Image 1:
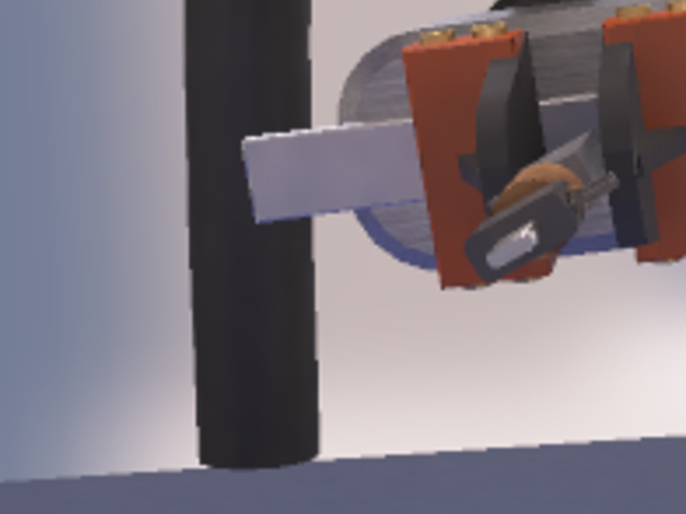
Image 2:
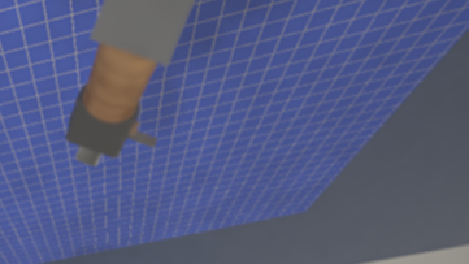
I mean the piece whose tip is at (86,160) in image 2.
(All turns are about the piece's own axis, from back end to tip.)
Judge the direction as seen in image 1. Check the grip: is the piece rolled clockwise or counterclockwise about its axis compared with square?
counterclockwise

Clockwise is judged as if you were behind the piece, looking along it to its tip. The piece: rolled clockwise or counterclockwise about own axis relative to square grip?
clockwise

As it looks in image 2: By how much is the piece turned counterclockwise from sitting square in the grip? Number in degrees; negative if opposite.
-22

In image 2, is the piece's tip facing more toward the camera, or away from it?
away

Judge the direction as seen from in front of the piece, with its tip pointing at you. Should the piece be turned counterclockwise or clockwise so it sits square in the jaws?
clockwise
